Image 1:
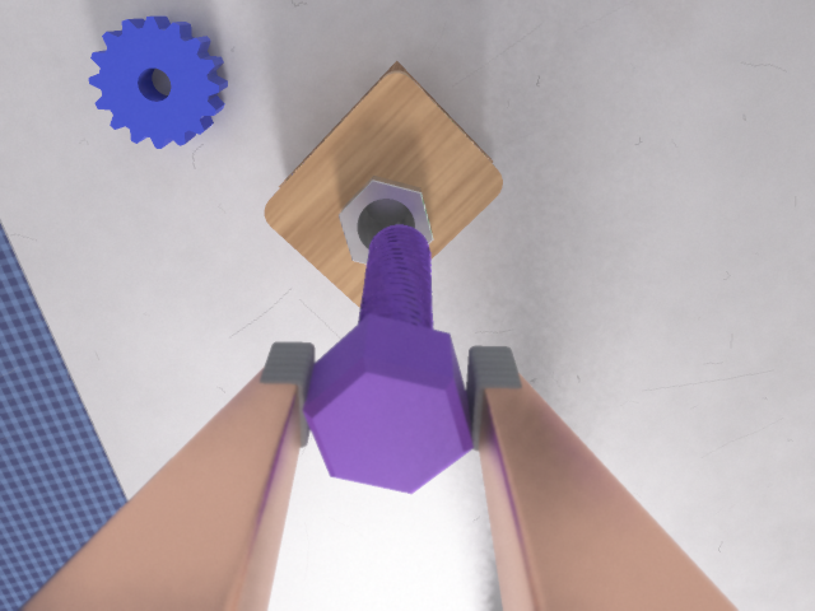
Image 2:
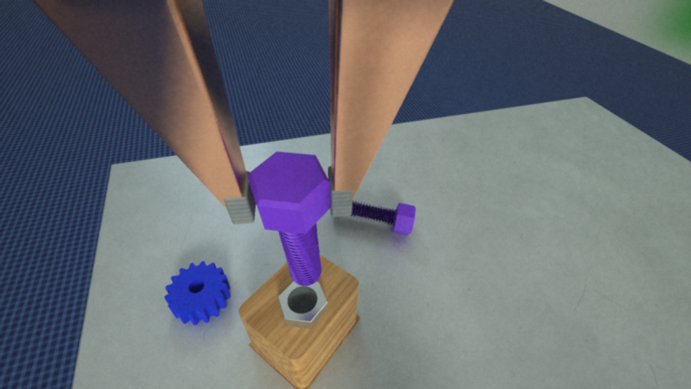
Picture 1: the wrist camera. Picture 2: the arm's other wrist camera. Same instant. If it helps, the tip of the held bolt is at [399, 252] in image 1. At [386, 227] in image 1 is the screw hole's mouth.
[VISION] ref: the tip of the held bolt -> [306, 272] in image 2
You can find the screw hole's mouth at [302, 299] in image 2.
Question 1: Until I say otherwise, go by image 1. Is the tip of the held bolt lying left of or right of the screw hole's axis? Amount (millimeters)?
right, 5 mm

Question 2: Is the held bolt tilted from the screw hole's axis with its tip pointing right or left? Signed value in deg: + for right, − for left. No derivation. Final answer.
2

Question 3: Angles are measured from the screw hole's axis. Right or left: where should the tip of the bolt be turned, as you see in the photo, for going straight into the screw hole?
left

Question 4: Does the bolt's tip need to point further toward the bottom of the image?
Yes

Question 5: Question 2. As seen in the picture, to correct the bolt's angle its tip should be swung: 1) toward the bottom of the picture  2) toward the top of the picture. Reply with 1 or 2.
1
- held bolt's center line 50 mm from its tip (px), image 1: [395, 331]
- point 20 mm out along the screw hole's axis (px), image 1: [385, 241]
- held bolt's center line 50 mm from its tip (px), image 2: [298, 229]
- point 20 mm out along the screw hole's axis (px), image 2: [300, 284]
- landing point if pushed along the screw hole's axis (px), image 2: [309, 298]
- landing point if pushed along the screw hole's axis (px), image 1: [399, 228]
